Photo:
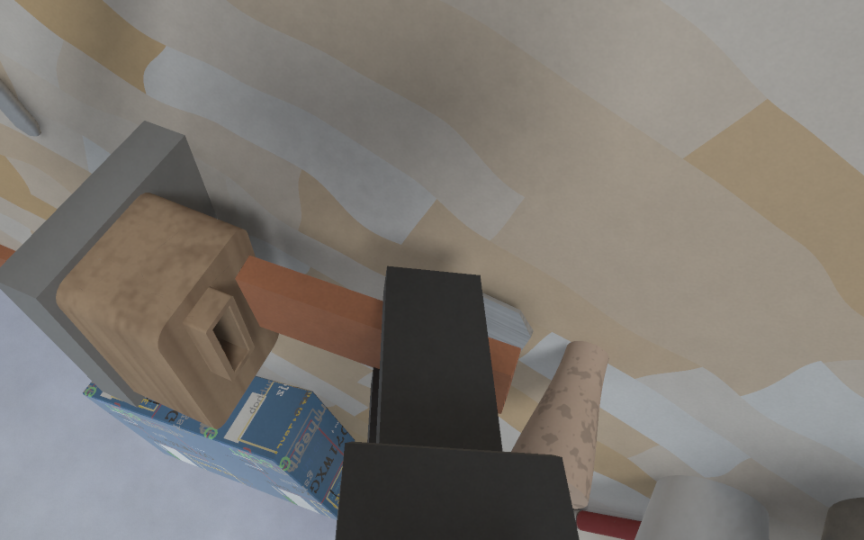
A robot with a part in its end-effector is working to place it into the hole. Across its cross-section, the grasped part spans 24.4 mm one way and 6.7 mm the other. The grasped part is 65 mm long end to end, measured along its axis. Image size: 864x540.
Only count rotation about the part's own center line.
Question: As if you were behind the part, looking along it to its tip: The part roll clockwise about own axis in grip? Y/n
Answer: no
